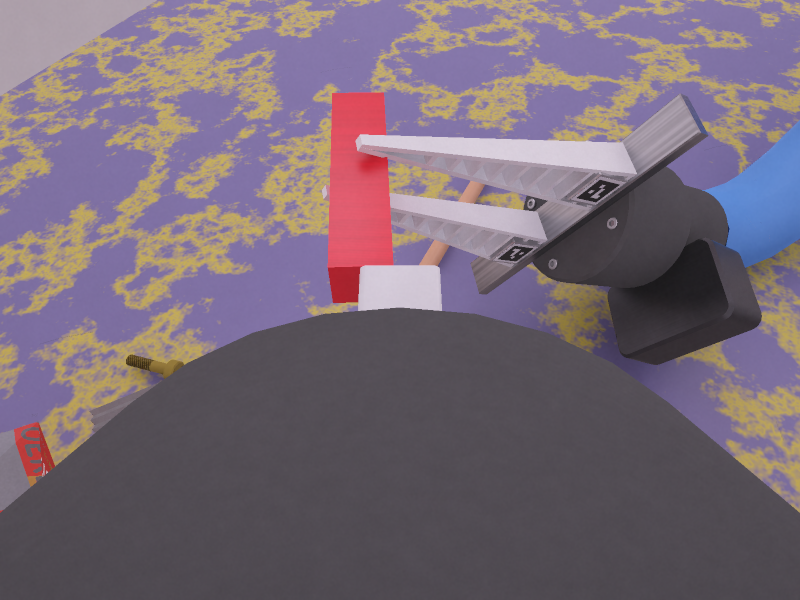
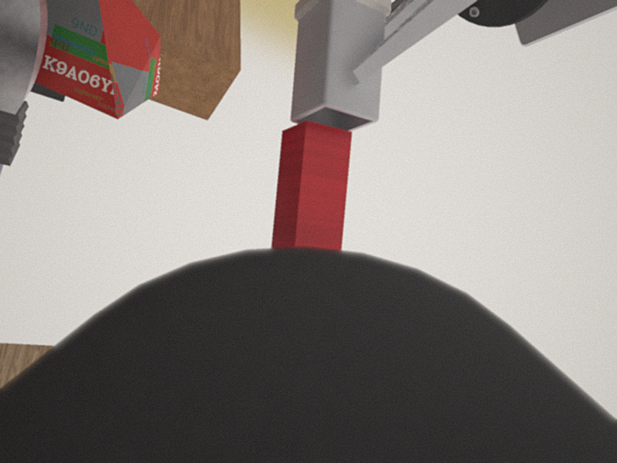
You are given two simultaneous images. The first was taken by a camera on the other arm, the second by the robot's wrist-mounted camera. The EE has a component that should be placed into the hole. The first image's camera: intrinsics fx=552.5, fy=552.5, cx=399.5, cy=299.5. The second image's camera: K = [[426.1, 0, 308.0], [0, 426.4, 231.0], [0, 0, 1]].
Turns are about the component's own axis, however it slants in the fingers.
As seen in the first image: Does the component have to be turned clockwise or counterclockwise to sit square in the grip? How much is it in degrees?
29° clockwise
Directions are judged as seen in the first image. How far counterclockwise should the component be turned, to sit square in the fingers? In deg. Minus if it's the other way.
-29
